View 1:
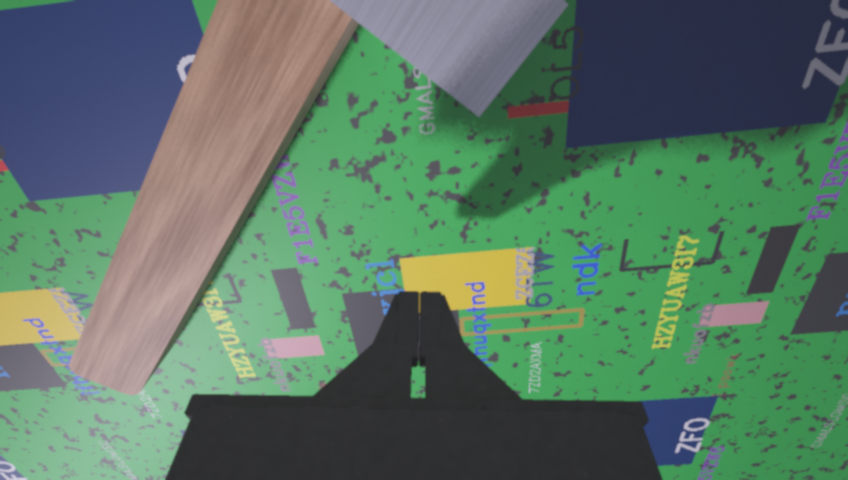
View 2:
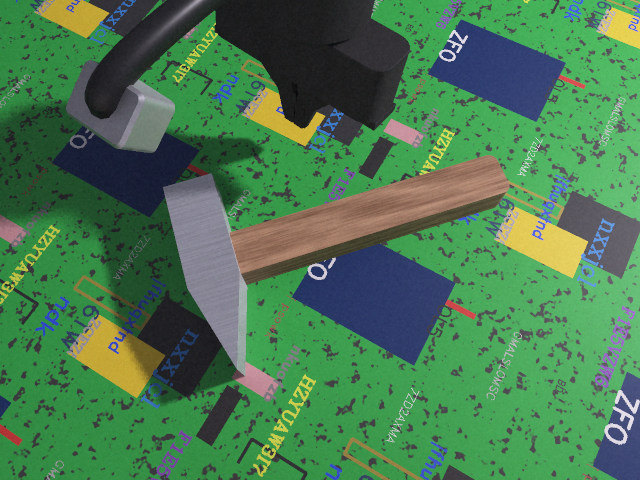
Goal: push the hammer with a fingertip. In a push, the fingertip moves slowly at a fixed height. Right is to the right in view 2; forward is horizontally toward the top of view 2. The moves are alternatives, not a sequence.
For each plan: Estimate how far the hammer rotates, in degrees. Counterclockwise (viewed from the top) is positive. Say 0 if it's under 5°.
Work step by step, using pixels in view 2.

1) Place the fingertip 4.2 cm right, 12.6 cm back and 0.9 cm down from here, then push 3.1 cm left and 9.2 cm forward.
Center of mass: (225, 254)
Path: (360, 302) to (311, 170)
Looking along the push, its line passes 7.1 cm right of the center of mass.
Pushing on the right turns it counterclockwise.
Answer: 44

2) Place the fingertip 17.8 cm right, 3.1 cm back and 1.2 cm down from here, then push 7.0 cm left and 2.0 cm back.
Center of mass: (225, 254)
Path: (556, 166) to (456, 193)
Looking along the push, its line passes 0.1 cm right of the center of mass.
That leaves almost no lever to turn it.
Answer: 0
